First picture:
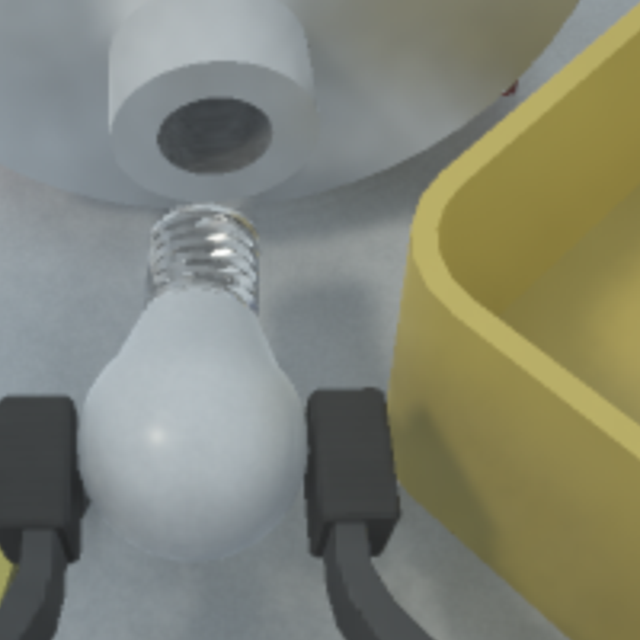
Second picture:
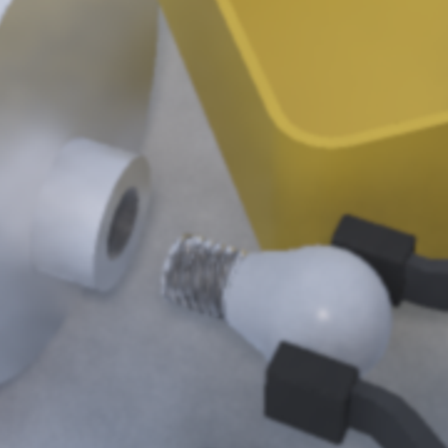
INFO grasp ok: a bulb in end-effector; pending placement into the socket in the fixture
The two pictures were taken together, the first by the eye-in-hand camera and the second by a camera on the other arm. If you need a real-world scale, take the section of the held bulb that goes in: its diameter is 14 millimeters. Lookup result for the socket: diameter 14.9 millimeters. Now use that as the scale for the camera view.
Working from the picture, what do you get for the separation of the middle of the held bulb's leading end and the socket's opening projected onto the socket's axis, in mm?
12 mm

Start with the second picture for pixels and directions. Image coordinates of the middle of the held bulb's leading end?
(177, 266)

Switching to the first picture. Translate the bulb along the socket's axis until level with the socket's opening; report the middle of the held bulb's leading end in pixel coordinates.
(199, 162)

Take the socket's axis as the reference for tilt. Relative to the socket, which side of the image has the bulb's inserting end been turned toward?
Right

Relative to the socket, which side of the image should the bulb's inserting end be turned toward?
Left

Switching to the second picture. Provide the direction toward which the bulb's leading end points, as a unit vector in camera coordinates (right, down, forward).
[-0.85, -0.20, 0.49]

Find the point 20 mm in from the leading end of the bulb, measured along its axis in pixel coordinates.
(272, 299)

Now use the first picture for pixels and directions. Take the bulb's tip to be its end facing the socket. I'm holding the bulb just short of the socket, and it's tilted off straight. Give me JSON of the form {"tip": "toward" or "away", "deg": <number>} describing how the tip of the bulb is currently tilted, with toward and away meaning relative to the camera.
{"tip": "away", "deg": 7}

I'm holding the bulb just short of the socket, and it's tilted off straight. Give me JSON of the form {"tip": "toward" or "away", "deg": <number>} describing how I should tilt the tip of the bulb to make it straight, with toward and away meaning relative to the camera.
{"tip": "toward", "deg": 7}

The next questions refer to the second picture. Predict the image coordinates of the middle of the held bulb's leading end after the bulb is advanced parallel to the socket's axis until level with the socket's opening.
(119, 247)

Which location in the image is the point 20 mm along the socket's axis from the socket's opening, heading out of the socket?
(220, 254)

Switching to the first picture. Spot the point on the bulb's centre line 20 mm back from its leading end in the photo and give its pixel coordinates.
(197, 369)

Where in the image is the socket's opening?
(215, 138)

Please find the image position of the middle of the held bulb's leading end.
(205, 238)

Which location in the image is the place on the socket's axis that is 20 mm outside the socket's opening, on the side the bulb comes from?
(226, 267)

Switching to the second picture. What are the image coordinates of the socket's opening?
(123, 223)

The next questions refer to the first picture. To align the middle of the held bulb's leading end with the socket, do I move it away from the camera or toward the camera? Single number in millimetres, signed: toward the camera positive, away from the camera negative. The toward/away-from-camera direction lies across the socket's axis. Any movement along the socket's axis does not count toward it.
5

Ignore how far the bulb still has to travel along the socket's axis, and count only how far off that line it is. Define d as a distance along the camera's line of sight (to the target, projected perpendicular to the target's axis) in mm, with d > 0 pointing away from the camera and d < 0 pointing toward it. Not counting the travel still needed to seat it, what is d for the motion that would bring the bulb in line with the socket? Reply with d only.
-5
